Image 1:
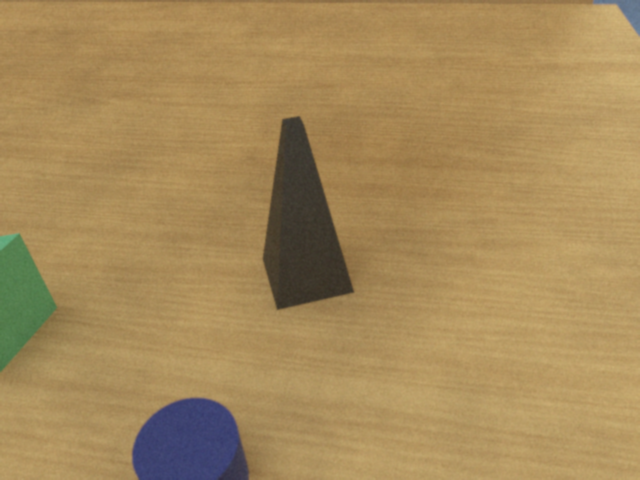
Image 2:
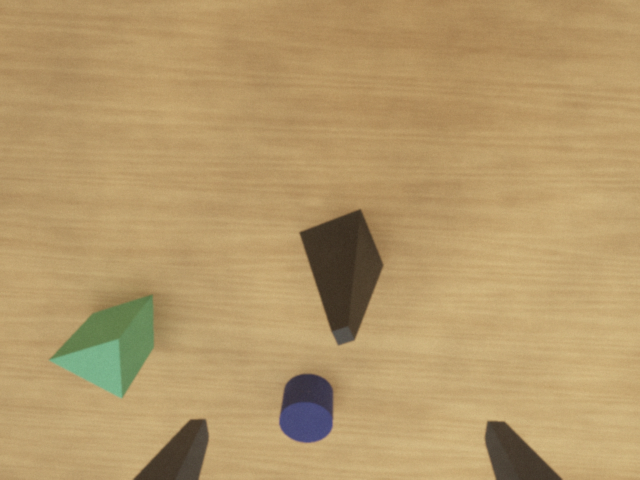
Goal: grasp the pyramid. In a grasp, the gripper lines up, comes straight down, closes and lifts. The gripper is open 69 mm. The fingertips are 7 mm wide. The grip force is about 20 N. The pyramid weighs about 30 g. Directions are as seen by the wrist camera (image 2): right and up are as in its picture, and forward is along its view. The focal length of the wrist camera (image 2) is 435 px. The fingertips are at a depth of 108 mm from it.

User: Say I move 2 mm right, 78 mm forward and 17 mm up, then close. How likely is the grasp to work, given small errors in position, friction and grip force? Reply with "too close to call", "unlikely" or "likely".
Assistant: too close to call
